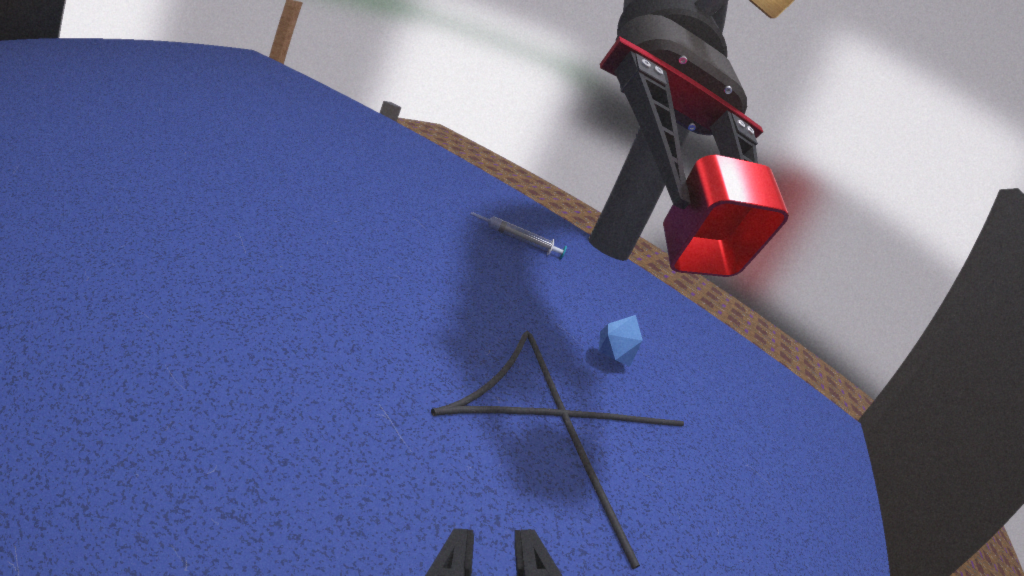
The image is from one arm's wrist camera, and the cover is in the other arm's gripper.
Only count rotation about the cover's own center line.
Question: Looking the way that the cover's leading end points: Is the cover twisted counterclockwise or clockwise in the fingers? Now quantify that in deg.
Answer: 19.1° clockwise
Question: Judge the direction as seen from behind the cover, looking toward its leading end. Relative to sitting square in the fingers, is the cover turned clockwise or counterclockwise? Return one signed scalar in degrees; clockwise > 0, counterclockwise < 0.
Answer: +19.1
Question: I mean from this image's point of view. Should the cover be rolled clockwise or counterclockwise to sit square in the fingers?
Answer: clockwise
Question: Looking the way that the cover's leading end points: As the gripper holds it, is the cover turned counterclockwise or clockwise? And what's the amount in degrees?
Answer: 19.1° clockwise
